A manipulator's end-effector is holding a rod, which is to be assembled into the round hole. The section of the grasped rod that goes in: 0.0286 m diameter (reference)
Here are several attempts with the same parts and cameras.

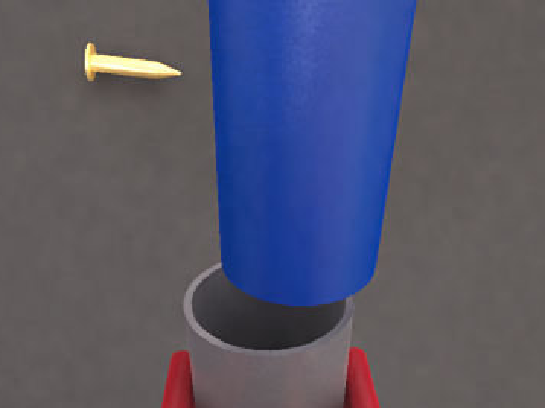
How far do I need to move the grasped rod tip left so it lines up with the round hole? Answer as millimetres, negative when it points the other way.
5.5
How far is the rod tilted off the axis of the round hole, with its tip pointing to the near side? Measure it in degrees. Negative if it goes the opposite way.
-1
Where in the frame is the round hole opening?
(268, 299)
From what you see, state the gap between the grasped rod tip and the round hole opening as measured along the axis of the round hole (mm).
8.9

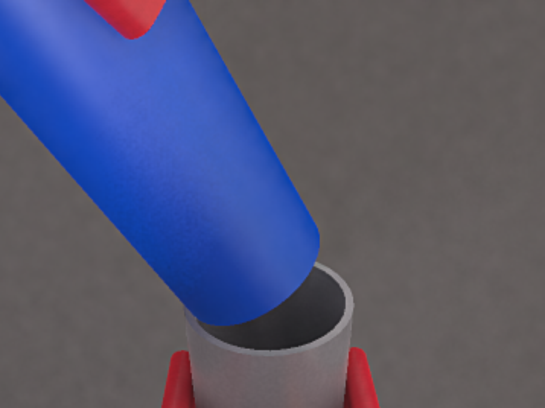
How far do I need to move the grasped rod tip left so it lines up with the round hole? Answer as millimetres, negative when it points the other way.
-3.4
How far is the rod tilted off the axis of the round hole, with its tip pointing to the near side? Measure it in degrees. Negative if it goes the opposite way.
-8
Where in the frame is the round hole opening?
(268, 299)
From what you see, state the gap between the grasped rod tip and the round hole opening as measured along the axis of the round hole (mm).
6.8

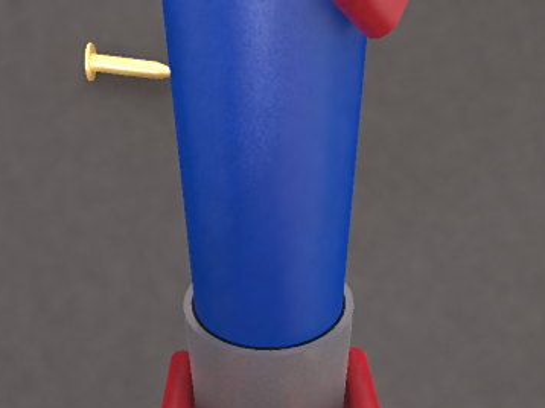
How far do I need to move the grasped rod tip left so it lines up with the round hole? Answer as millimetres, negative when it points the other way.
0.0
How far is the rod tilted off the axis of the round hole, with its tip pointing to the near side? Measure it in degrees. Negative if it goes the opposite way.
0
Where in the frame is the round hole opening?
(268, 299)
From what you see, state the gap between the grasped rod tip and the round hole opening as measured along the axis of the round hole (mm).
0.2

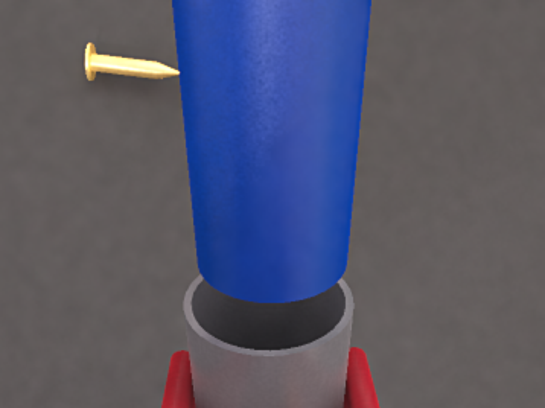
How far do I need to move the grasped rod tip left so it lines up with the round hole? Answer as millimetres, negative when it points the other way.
0.7
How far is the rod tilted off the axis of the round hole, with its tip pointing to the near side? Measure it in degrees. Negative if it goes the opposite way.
0
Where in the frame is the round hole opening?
(268, 299)
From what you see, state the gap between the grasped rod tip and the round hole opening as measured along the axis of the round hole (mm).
6.7

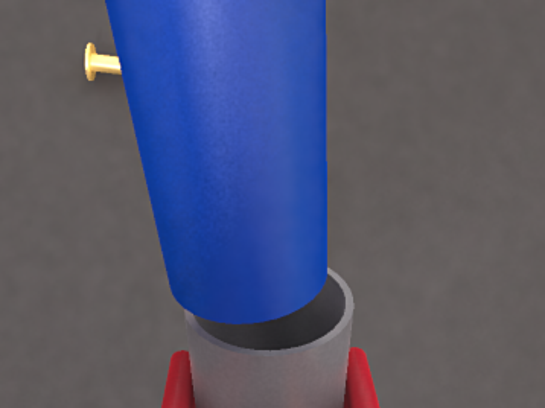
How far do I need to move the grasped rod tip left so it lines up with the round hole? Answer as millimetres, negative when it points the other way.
-3.7
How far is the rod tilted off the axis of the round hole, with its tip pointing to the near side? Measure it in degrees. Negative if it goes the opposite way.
-2
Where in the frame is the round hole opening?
(268, 299)
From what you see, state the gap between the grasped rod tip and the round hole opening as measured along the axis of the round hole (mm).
8.8

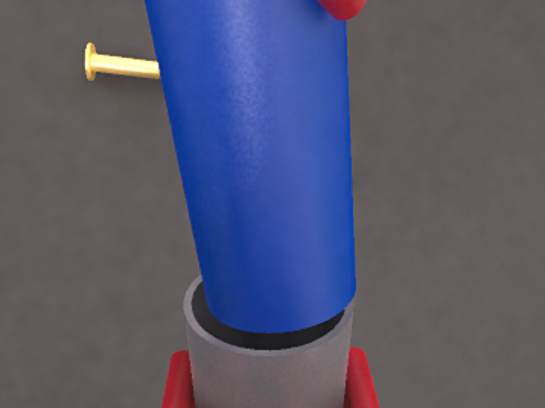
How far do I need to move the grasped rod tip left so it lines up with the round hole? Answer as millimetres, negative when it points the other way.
2.4
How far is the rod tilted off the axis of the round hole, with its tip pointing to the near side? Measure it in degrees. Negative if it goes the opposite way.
5
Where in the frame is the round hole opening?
(268, 299)
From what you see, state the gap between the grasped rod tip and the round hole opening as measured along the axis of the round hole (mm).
2.2

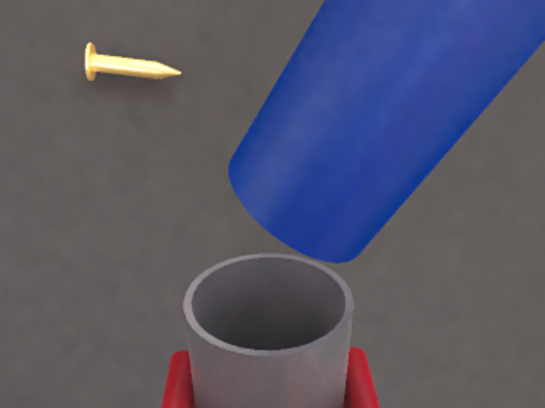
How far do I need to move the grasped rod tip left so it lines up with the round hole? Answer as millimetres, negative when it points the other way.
5.4
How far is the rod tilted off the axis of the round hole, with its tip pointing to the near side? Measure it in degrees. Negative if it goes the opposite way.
-5
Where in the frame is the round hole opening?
(268, 299)
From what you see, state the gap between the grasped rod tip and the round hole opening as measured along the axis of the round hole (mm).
17.6

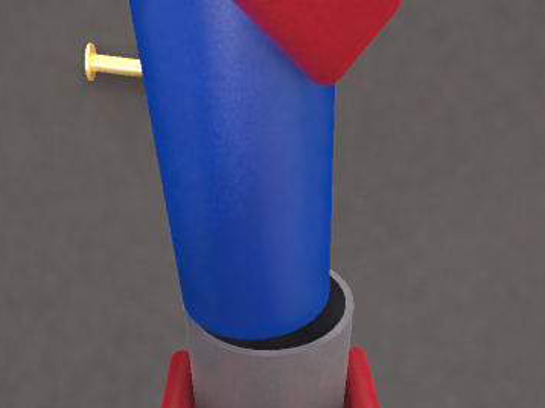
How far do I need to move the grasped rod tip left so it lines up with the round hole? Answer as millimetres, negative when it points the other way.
-2.4
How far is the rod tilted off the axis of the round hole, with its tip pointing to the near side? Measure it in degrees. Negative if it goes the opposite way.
-2
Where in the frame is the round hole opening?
(268, 299)
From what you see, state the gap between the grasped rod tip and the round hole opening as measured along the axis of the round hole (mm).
0.9
